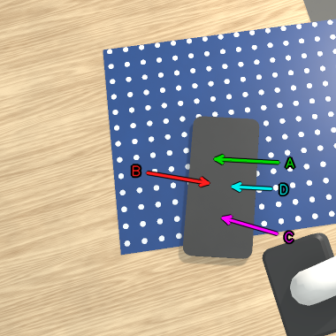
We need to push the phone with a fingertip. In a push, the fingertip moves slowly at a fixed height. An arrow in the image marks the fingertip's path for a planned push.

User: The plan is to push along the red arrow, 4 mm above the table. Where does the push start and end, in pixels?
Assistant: From [147, 172] to [207, 183]

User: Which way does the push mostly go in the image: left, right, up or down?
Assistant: right

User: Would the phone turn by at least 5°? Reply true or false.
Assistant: false
